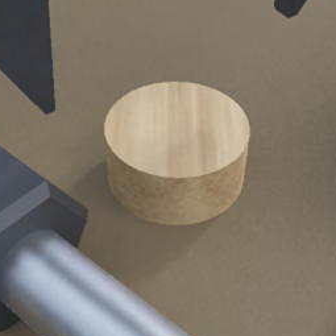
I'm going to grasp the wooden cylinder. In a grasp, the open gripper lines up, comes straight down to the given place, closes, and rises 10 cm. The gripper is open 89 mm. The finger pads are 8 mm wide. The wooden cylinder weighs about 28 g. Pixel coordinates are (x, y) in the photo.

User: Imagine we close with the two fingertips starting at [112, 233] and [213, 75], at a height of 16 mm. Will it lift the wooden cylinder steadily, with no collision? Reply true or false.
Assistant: true
